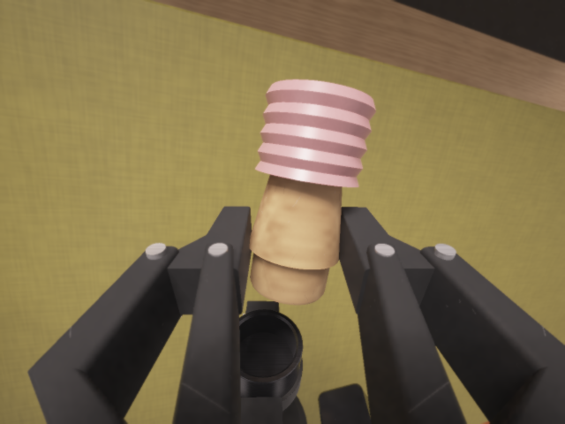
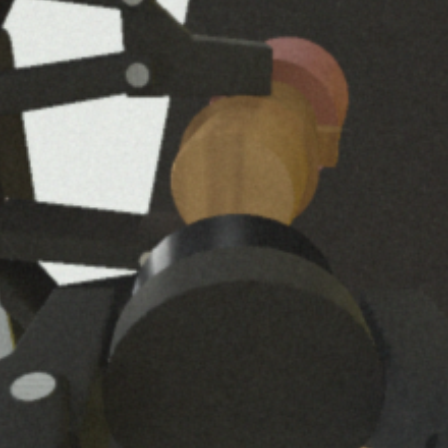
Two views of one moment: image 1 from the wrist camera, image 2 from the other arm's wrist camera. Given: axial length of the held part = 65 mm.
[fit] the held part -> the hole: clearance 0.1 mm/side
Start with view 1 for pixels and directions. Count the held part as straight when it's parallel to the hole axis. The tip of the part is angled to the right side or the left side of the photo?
It is angled to the left side.
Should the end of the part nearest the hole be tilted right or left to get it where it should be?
right
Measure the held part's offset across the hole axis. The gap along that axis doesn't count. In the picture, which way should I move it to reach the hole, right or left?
left
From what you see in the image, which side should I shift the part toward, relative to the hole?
The left
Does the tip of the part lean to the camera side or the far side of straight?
It leans to the camera side, by 18°.
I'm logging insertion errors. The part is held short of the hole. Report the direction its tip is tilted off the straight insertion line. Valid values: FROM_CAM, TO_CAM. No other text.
TO_CAM
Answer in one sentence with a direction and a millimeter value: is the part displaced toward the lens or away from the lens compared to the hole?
It is displaced 1 mm away from the lens.
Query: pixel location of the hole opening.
(264, 341)
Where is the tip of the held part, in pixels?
(286, 284)
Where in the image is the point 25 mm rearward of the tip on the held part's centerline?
(298, 218)
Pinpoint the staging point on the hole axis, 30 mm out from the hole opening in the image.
(266, 291)
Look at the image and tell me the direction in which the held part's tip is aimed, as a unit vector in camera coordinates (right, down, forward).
[-0.16, 0.96, 0.22]
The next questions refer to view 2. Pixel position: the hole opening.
(234, 307)
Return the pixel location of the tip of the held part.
(231, 194)
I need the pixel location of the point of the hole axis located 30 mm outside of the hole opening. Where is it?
(227, 232)
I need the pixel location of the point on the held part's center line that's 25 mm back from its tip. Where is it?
(258, 148)
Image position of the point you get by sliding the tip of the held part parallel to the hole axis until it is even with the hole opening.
(240, 267)
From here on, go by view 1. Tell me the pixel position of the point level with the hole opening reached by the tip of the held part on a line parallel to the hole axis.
(281, 340)
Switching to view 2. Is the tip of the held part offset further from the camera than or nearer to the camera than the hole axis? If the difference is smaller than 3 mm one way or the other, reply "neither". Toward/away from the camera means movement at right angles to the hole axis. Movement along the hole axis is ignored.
nearer
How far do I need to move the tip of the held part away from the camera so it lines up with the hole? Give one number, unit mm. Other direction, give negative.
7
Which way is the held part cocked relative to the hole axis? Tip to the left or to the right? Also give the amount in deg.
18 degrees left
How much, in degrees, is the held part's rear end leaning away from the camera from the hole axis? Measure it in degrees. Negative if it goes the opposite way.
-4
